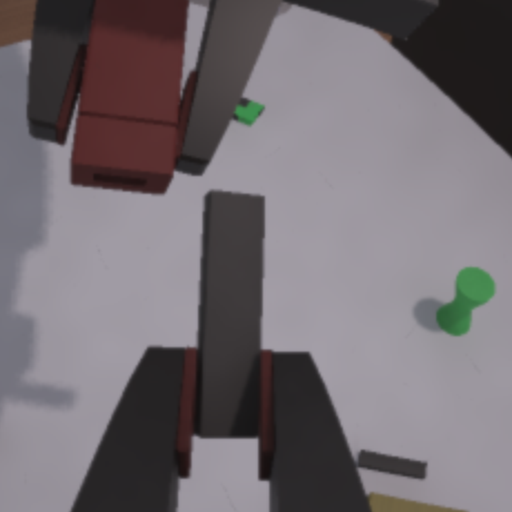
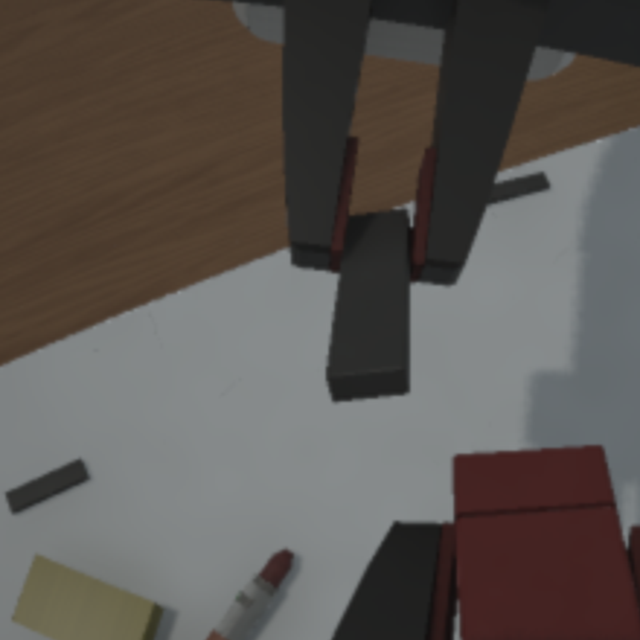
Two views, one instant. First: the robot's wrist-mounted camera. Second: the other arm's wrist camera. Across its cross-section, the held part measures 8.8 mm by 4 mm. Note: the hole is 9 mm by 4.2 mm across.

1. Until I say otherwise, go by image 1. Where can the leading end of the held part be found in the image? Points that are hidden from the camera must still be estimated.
(234, 195)

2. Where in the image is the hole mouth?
(119, 180)

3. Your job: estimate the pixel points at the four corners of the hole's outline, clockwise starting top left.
(93, 173), (147, 179), (144, 186), (93, 180)

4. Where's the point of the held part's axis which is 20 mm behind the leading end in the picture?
(229, 326)

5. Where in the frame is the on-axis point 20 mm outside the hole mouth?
(109, 296)

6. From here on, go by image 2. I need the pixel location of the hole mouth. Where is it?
(528, 486)

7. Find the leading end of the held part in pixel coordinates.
(367, 386)

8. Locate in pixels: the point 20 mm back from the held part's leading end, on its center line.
(374, 285)

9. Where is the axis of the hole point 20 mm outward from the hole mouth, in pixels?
(514, 374)

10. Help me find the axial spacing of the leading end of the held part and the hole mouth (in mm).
4.5

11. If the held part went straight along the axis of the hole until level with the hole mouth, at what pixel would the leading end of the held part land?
(365, 414)

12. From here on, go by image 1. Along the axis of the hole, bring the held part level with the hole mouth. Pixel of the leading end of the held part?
(235, 168)

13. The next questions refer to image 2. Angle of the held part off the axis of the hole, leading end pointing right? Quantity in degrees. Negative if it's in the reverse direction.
1

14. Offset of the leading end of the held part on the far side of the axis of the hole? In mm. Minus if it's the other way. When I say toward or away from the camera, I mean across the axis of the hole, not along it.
-12.3

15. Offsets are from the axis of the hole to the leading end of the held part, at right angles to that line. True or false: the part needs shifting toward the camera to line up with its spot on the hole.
False

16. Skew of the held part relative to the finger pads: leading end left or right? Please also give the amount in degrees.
0°

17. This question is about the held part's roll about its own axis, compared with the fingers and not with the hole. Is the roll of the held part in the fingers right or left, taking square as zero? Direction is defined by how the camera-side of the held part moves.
Left

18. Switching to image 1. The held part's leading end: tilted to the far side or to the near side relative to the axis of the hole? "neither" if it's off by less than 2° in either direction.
neither
